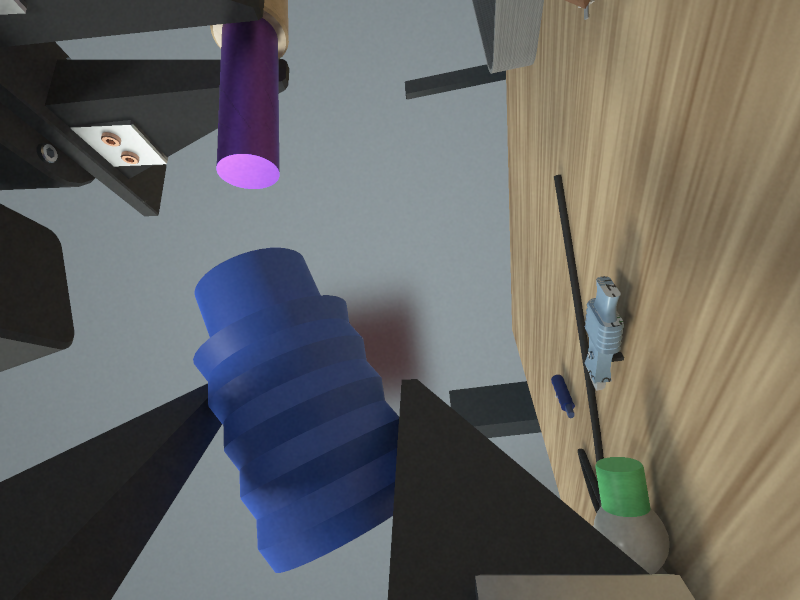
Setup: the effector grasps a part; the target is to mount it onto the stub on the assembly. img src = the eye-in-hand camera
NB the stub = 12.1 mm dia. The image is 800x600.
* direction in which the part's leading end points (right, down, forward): [-0.44, -0.86, 0.27]
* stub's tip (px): (248, 172)
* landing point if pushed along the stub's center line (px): (253, 179)
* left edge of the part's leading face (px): (194, 293)
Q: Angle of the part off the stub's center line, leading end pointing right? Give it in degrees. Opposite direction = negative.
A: -20
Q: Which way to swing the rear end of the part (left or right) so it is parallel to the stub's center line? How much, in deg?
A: left, 20 degrees
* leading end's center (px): (252, 278)
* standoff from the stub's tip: 22.1 mm
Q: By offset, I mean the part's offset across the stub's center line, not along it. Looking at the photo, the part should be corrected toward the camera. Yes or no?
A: Yes
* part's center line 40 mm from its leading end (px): (334, 478)
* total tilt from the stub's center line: 21 degrees
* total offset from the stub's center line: 2.4 mm
